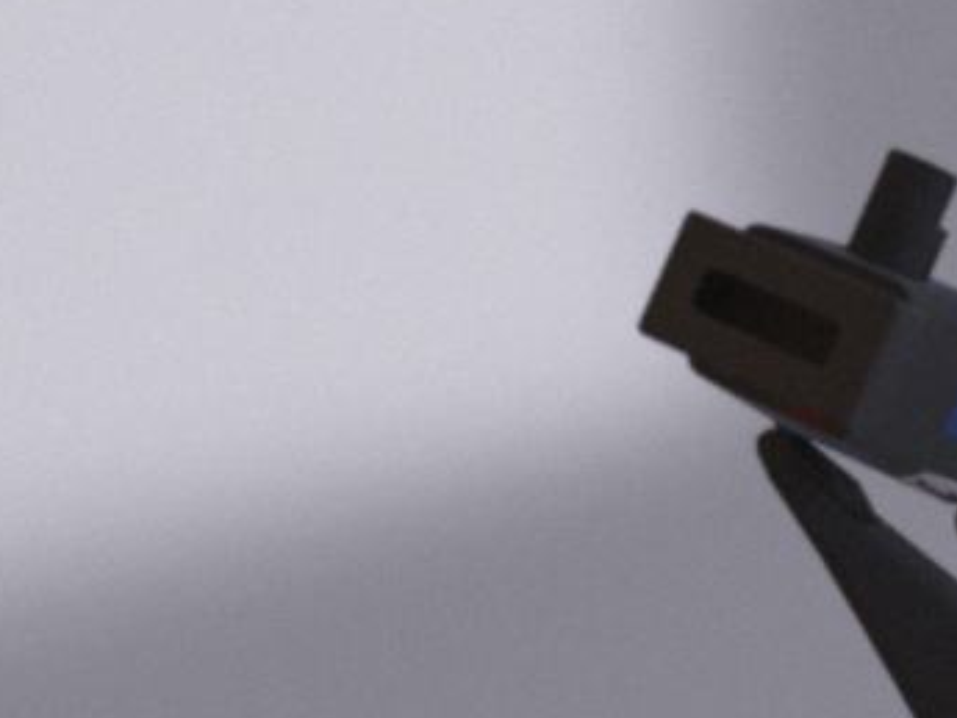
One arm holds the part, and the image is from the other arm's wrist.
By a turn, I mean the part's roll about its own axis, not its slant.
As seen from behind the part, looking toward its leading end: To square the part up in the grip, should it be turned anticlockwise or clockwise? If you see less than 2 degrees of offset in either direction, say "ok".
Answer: anticlockwise

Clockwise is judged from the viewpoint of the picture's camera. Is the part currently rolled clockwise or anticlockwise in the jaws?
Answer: anticlockwise

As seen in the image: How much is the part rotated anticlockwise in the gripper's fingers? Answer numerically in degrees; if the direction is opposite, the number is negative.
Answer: 31
